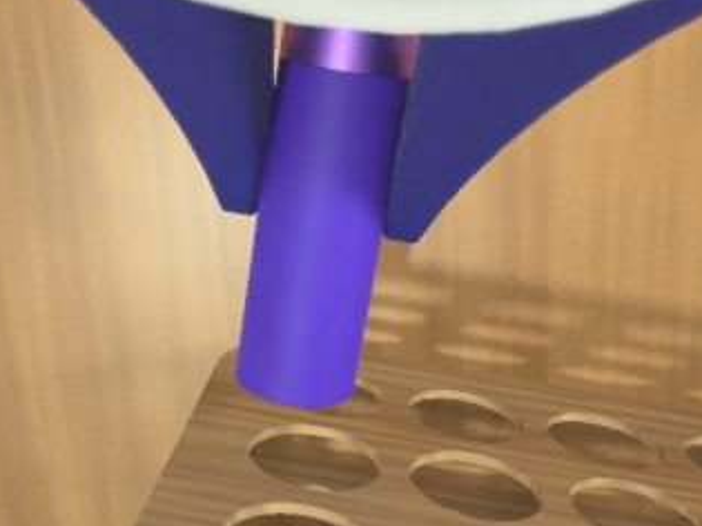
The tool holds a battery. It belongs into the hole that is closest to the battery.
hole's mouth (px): (315, 455)
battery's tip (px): (294, 382)
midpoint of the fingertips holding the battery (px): (326, 190)
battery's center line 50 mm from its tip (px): (347, 48)
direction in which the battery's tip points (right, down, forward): [-0.16, 0.94, 0.31]
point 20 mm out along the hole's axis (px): (336, 335)
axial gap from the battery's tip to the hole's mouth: 0.0102 m
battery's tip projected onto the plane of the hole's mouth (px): (284, 441)
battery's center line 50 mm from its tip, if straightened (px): (347, 48)

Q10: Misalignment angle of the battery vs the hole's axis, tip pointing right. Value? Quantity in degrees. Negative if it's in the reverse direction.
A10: 0

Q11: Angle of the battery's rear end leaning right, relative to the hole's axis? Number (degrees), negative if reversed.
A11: 0

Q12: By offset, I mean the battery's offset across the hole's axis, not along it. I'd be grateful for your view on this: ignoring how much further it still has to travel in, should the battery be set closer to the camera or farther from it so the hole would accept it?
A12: closer
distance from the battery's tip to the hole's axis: 0.0058 m
